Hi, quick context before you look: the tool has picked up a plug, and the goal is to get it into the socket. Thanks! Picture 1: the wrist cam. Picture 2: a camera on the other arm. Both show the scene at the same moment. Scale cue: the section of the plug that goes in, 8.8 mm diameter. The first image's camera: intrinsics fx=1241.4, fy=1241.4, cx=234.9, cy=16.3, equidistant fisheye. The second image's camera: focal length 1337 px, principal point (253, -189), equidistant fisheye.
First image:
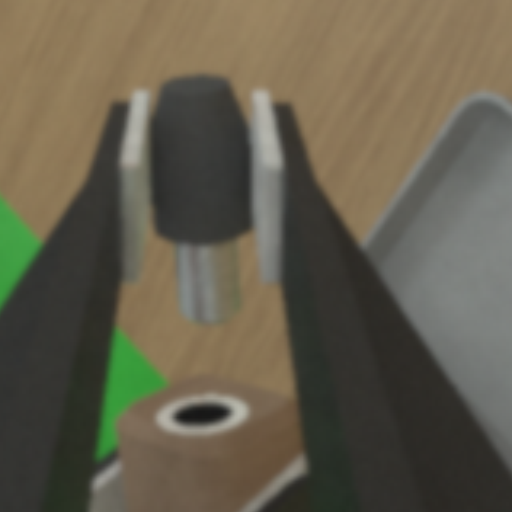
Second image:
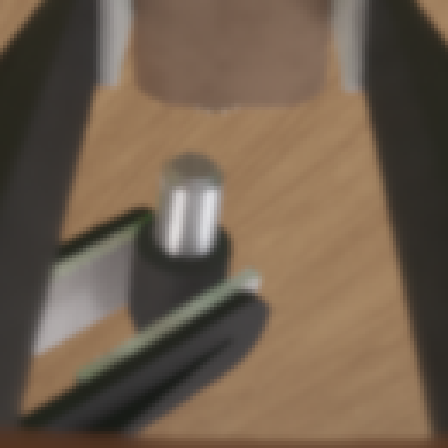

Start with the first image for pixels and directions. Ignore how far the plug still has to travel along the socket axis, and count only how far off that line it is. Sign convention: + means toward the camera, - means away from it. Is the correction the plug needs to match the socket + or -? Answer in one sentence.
The correction is -.
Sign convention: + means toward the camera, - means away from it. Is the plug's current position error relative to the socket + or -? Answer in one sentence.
The error is +.
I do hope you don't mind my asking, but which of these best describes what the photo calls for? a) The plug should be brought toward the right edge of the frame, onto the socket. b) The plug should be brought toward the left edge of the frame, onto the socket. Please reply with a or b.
b
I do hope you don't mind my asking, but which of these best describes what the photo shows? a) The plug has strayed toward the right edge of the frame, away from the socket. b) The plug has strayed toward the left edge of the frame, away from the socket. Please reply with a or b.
a
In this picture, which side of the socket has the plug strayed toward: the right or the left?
It has strayed toward the right.
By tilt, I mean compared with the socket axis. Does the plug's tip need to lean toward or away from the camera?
It needs to lean toward the camera.
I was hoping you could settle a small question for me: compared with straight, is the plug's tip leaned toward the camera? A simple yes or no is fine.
No
